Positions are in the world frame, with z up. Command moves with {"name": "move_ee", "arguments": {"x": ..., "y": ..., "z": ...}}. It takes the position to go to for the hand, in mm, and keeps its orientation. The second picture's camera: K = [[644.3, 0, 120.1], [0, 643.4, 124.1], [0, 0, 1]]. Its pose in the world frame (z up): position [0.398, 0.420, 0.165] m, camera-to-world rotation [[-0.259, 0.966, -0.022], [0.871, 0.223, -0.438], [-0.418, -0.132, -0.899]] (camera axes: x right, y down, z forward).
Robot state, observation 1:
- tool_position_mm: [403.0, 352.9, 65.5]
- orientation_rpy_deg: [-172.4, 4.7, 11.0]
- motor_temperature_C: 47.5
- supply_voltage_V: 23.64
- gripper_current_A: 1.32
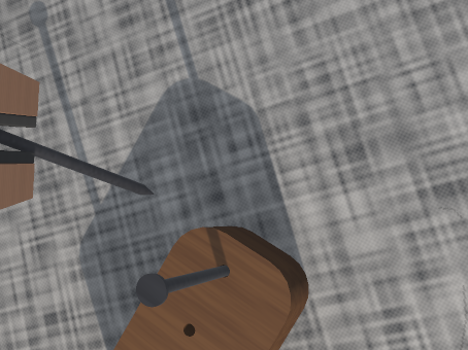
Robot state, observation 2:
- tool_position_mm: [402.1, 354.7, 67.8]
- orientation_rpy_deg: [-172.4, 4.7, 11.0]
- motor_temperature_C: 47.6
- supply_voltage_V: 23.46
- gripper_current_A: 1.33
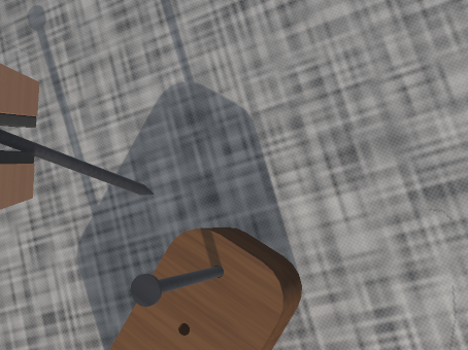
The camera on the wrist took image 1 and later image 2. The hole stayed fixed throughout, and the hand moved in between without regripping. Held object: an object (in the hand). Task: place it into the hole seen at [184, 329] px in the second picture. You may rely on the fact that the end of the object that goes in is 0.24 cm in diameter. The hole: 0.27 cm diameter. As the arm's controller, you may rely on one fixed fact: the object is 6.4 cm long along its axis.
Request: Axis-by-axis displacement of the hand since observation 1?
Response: [-0.9, 1.8, 2.3]
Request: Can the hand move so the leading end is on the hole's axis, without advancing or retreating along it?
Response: {"name": "move_ee", "arguments": {"x": 430.1, "y": 364.7, "z": 67.8}}
